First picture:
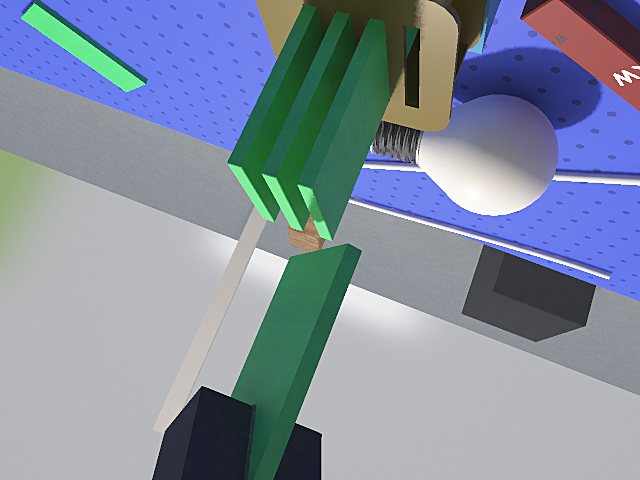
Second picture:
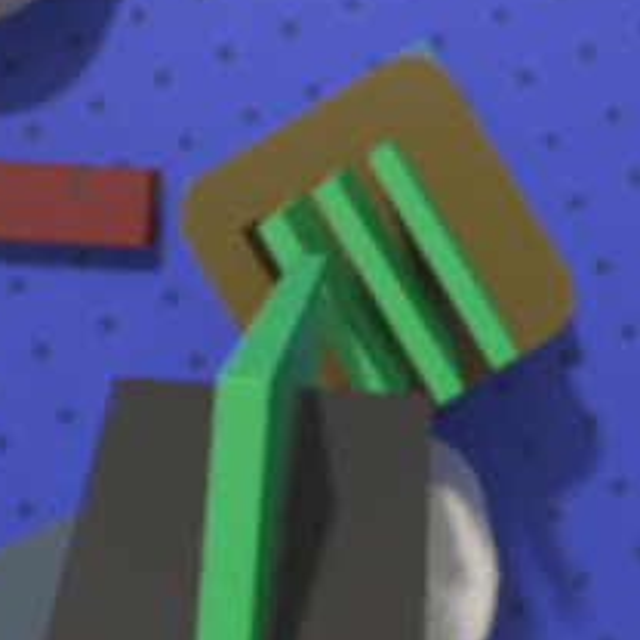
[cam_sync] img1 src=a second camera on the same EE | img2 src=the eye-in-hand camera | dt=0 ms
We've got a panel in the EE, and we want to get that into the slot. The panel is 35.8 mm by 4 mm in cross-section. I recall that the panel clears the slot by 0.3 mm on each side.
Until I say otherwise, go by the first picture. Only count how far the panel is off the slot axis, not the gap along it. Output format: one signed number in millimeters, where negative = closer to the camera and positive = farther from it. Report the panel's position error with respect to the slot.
-2.7

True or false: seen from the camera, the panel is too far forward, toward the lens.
True

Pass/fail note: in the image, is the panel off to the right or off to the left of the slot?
Off to the left

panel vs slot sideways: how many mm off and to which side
3.8 mm, left

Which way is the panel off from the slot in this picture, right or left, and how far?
Left, 3.8 mm
